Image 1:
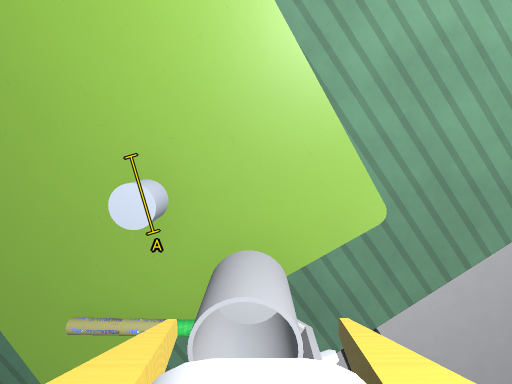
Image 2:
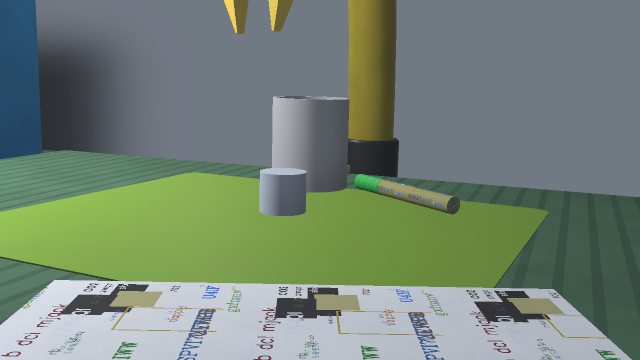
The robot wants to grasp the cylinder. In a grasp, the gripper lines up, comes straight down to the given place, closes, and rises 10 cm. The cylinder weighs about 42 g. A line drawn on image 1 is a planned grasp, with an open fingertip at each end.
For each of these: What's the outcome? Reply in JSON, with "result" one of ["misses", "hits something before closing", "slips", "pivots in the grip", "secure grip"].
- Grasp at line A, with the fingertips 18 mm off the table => {"result": "secure grip"}
